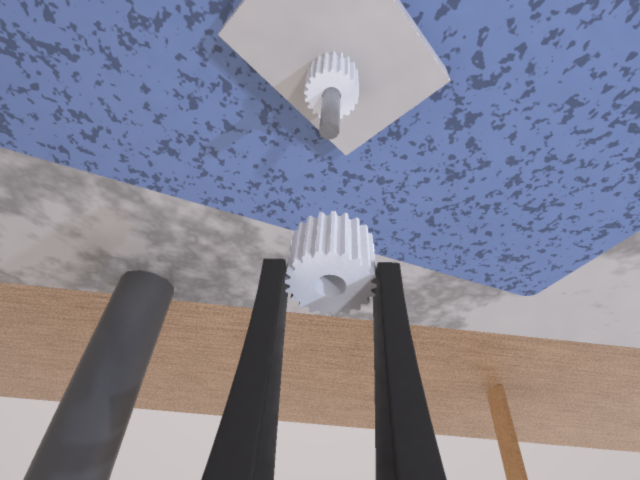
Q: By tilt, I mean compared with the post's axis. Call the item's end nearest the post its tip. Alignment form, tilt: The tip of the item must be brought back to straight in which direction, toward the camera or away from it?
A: The tip must be brought back 10° toward the camera.
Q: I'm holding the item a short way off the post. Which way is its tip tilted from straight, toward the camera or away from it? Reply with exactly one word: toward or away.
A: away
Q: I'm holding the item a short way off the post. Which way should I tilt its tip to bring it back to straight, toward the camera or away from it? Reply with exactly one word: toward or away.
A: toward
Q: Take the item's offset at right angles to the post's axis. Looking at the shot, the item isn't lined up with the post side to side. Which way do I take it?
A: Left
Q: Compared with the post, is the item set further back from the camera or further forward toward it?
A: Further back
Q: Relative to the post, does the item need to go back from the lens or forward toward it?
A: Forward toward the lens, 1.4 mm.
